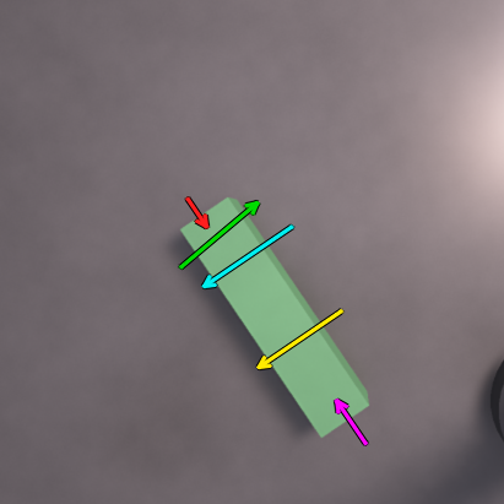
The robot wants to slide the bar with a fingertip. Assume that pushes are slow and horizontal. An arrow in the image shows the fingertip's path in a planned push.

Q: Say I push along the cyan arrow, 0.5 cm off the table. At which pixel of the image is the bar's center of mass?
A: [277, 313]

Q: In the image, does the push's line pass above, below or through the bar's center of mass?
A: Above it

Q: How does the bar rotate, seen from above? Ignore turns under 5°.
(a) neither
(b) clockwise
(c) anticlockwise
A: c
